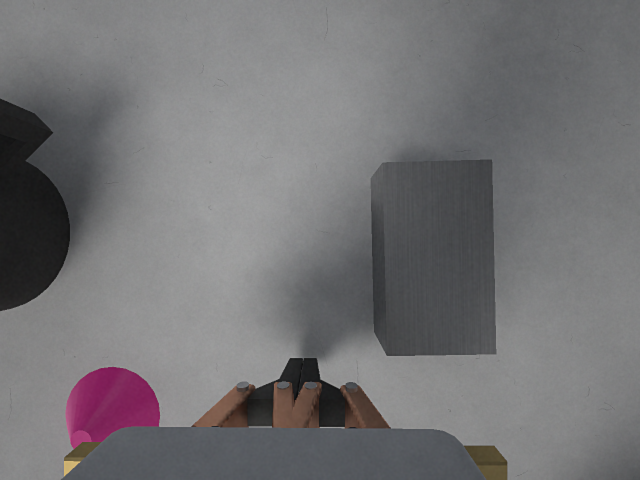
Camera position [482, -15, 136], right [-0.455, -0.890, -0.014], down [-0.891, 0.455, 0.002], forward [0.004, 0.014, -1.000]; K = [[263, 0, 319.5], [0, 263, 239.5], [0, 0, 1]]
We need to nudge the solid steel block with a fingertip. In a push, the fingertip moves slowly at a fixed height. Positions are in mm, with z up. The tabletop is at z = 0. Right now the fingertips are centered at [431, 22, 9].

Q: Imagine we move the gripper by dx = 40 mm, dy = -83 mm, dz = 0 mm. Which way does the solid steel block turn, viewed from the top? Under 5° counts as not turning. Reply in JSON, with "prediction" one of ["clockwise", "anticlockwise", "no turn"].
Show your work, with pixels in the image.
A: The push goes from [303, 368] to [419, 216].
In the image, it goes mostly up.
The center of mass is at [426, 256]. Projected to the push's height, it's at [422, 255].
The push's line passes left of the center of mass.
Pushing up, left of the center of mass, turns it clockwise.
Answer: {"prediction": "clockwise"}
